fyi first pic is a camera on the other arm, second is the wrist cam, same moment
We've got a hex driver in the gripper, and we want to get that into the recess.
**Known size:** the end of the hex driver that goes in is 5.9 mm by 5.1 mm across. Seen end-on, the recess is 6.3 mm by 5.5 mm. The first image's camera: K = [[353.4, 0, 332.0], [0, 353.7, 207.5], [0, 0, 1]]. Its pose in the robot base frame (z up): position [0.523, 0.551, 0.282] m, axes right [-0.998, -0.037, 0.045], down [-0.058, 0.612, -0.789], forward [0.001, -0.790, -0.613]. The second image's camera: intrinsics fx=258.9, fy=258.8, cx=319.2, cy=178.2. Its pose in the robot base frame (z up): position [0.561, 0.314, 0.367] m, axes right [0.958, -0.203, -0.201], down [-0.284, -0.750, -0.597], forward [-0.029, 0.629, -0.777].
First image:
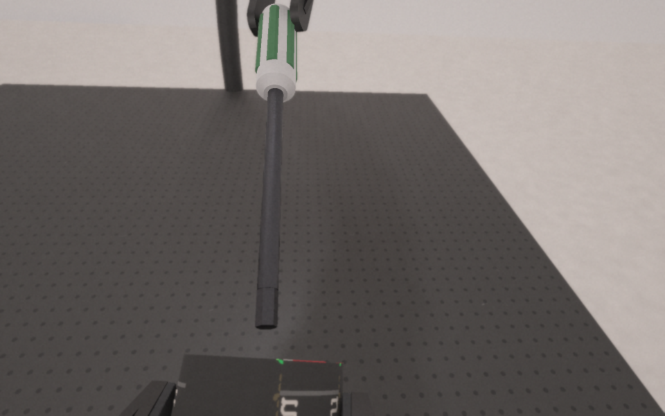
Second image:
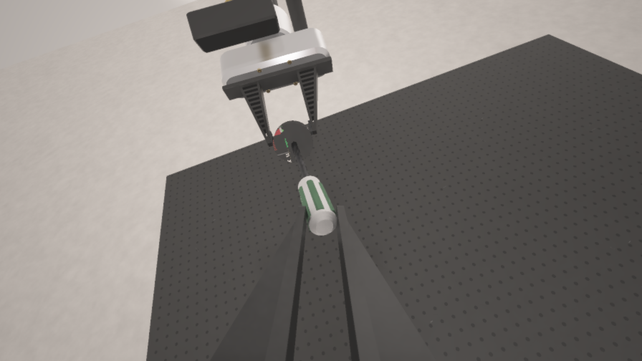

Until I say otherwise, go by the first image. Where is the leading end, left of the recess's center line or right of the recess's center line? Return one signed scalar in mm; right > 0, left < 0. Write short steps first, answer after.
Leading end at (266, 328), recess at (263, 358)
Gap along the axis ≈ 7.2 mm
Pushed straight in, it lands at (262, 358)
Its miss has a component of 1.2 px left
Scale that way ≈ 3.98 px/mm
Offset = 1.2 / 3.98 = 0.3 mm
Answer: -0.3
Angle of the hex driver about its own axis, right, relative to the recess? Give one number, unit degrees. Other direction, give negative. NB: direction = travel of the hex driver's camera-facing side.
-13
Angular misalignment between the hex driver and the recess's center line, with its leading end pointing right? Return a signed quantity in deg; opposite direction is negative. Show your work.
Leading end at (266, 328)
50 mm back along its center line: (272, 170)
If it were straight, that would be at (286, 162)
The difference has a component of 12.8 px left
At about 3.14 px/mm, that's 12.8 / 3.14 = 4.1 mm
Its tail end leans asin(4.1 / 50) = 5° that way, so its leading end points right
Answer: +5
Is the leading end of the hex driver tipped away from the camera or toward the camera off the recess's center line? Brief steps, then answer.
Leading end at (266, 328)
50 mm back along its center line: (272, 170)
If it were straight, that would be at (286, 162)
The difference has a component of 8.5 px away from the camera
At about 1.54 px/mm, that's 8.5 / 1.54 = 5.5 mm
Its tail end leans asin(5.5 / 50) = 6° that way, so its leading end points toward the camera
Answer: toward
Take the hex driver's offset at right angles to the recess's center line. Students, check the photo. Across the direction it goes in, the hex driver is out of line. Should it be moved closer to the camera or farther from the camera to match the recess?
Farther
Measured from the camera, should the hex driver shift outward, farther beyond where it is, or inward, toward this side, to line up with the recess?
Outward
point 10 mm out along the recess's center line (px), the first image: (268, 317)
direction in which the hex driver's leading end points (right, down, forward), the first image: [0.05, 0.87, -0.49]
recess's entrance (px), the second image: (294, 144)
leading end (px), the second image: (293, 144)
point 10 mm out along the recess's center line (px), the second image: (294, 147)
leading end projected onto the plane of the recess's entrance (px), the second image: (293, 142)
